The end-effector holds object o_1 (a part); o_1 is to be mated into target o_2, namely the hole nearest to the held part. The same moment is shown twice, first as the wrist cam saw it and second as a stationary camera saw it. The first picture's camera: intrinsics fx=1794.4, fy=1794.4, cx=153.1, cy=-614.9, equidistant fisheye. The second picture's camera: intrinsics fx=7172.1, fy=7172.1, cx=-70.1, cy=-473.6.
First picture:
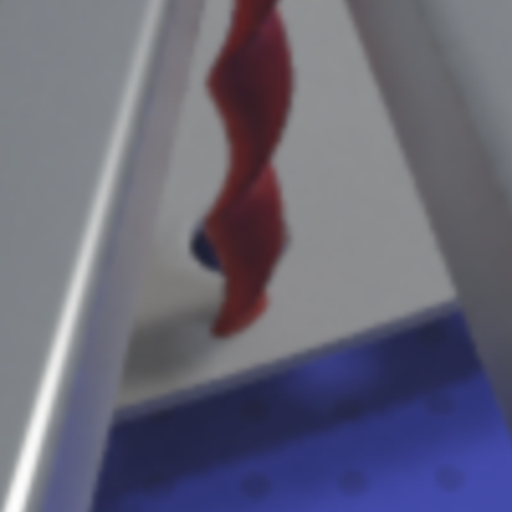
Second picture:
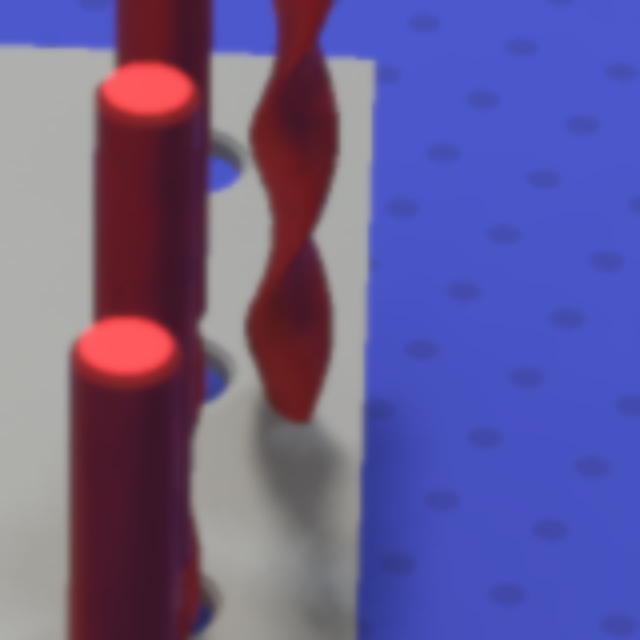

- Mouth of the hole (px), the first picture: (236, 237)
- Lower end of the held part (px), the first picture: (240, 315)
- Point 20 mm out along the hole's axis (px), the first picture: (242, 72)
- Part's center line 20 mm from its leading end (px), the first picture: (246, 151)
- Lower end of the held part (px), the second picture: (286, 399)
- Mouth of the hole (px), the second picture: (171, 370)
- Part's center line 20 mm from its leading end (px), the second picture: (293, 155)
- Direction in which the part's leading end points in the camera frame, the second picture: [0.00, 0.88, 0.48]
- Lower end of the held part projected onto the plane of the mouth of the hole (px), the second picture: (286, 401)
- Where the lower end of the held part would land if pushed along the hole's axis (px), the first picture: (240, 316)

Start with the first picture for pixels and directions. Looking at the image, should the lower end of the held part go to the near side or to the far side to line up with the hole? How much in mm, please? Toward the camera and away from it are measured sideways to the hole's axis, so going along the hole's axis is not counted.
8.6 mm to the far side

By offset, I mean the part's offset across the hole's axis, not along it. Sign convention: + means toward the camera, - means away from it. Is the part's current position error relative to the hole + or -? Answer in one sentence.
The error is +.

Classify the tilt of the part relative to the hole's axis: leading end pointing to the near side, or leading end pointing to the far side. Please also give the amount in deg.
0 deg

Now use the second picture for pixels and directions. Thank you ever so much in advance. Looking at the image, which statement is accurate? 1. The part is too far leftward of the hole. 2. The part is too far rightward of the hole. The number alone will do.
2

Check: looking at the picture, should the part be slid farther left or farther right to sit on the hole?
Farther left
